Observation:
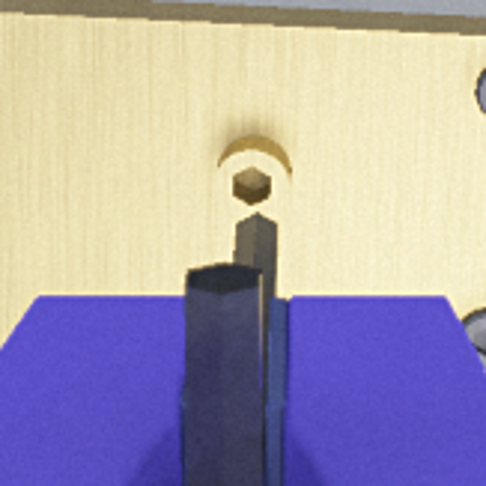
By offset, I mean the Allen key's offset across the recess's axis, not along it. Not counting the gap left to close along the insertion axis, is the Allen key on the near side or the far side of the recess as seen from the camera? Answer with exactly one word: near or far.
near
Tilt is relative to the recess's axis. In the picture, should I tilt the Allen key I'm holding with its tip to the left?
No
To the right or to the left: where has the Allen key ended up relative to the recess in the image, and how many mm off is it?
To the right, 1.3 mm
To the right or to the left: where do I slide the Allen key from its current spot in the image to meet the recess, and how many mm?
To the left, 1.3 mm
